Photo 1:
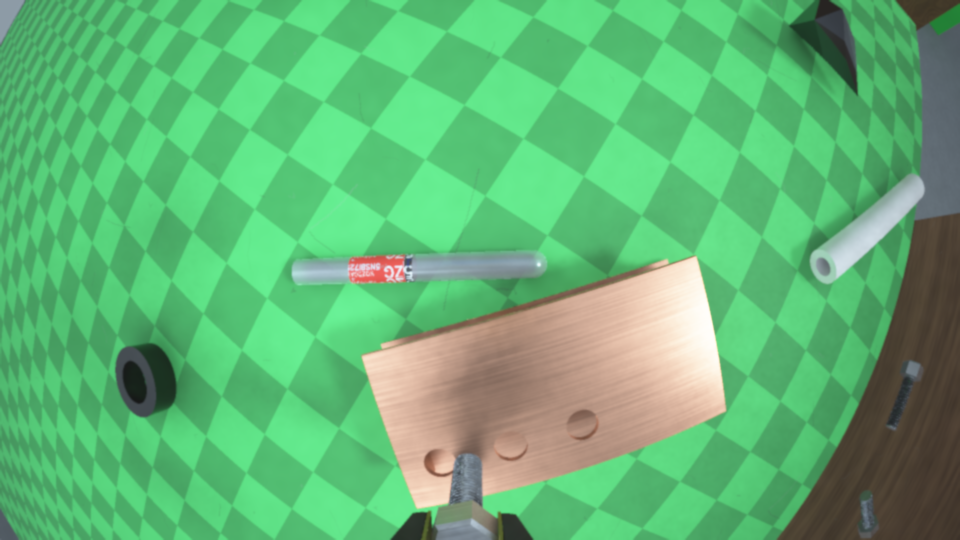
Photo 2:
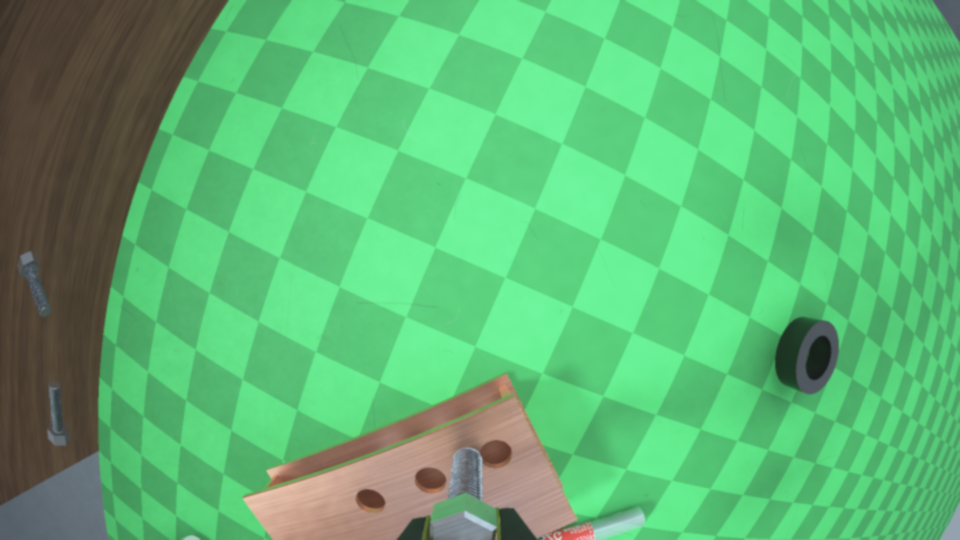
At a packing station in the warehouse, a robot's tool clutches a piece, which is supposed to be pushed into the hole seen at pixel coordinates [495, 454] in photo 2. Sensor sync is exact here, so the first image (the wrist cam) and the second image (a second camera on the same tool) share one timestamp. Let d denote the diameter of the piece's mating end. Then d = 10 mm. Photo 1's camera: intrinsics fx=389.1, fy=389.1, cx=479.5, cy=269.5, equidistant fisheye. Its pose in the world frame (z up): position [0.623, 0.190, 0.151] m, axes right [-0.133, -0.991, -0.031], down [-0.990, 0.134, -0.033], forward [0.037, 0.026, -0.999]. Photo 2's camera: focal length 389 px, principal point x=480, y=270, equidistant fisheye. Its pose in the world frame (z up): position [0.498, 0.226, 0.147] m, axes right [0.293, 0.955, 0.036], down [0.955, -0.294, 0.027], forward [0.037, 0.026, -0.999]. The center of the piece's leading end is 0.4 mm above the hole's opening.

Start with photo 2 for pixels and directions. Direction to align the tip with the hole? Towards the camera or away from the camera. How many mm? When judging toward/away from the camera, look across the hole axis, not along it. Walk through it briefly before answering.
Photo 2: tip at x=467, y=459, hole at x=495, y=454
Photo 1: tip at x=468, y=464, hole at x=439, y=463
Let g be the gap along the axis, d the offset away from photo 2's camera, and s the offset to the right in photo 2
s ≈ -9.6 mm
In photo 2 it looks 0.3 mm out along the axis: 0.49 g + 0.87 d + 0.06 s = 0.3
In photo 1 it looks -2.2 mm out along the axis: 0.46 g - 0.87 d + 0.16 s = -2.2
Solving: g = 0.2 mm, d = 0.9 mm
So: Towards, 0.9 mm
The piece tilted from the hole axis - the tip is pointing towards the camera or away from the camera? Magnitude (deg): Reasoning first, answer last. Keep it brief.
If it were straight, the piece would be seen about 29° from end-on
It's seen about 28° from end-on
Its back end leans 29 - 28 = 1° towards the camera, so its tip points away from the camera
So: Away, 1°
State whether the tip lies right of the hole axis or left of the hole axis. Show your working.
Tip at x=467, y=459, hole at x=495, y=454
Gap along the axis ≈ 0.4 mm
Pushed straight in, it lands at x=467, y=458
Its miss has a component of 28.5 px left
Scale that way ≈ 2.96 px/mm
Offset = 28.5 / 2.96 = 9.6 mm
So: Left
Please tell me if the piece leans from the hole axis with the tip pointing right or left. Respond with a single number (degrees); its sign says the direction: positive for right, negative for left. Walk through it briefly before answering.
Tip at x=467, y=459
30 mm back along its center line: x=464, y=508
If it were straight, that would be at x=468, y=511
The difference has a component of 3.8 px left
At about 3.72 px/mm, that's 3.8 / 3.72 = 1.0 mm
Its back end leans asin(1.0 / 30) = 2° that way, so its tip points right
So: 2
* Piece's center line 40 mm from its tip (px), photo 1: x=463, y=536
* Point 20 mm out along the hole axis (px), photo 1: x=431, y=491
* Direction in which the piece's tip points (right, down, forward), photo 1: [0.00, 0.00, 1.00]
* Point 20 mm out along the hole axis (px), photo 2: x=500, y=485
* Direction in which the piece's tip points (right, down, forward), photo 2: [0.00, 0.00, 1.00]
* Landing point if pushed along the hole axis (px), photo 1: x=468, y=464
